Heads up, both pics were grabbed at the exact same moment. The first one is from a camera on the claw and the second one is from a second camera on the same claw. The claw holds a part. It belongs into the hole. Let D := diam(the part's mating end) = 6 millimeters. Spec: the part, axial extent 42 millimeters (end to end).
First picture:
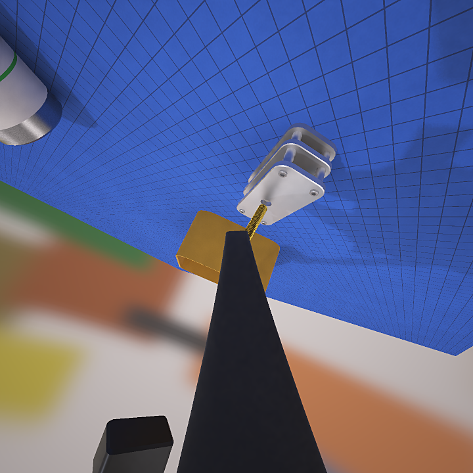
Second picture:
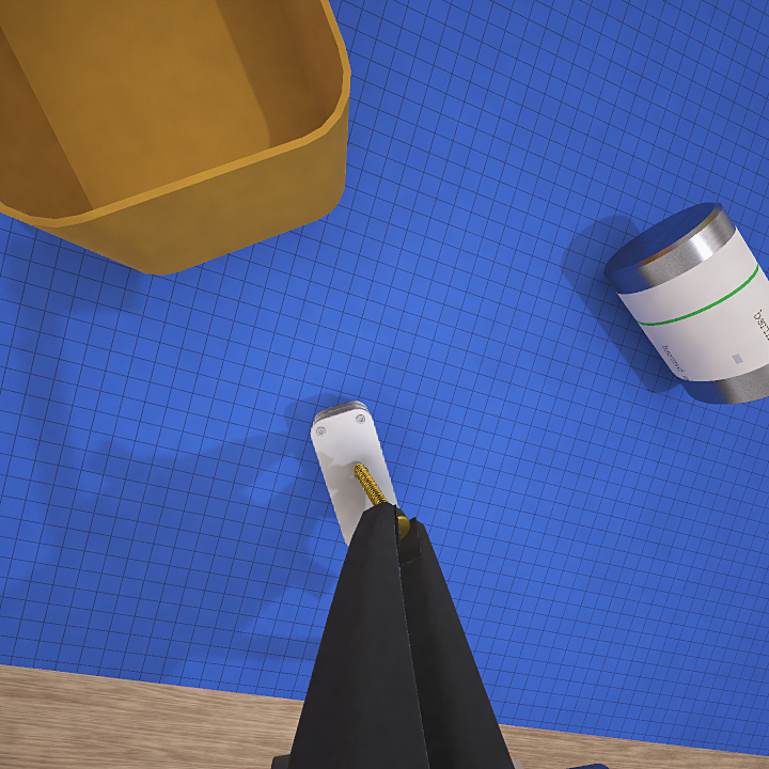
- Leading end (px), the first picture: [263, 207]
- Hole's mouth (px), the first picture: [266, 202]
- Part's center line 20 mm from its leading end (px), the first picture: [252, 227]
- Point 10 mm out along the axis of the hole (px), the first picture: [260, 216]
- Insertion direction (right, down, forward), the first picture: [0.37, -0.88, 0.31]
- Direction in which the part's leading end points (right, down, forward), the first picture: [0.41, -0.67, 0.62]
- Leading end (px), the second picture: [358, 468]
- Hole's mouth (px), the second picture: [361, 473]
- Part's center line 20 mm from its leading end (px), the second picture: [374, 493]
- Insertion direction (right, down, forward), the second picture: [-0.14, -0.09, 0.99]
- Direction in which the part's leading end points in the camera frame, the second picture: [-0.40, -0.33, 0.86]
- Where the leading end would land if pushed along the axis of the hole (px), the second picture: [358, 467]
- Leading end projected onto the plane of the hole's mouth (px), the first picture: [264, 205]
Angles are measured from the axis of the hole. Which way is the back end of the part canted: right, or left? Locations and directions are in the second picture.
It's canted right.
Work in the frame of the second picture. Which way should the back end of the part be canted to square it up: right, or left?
It should be canted left.
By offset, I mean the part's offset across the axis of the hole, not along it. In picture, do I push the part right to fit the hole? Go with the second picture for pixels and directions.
Yes
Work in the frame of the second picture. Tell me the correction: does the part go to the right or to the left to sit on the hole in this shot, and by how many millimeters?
To the right, 0.8 millimeters
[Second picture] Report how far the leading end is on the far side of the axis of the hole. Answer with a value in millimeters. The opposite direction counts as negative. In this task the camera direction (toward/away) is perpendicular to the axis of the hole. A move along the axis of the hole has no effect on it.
-3.5
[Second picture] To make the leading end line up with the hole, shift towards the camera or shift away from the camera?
Away
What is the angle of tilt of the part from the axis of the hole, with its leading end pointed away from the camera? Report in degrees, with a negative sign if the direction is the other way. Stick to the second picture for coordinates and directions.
-17
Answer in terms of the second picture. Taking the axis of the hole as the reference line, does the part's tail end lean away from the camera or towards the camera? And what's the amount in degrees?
Away, 17 degrees
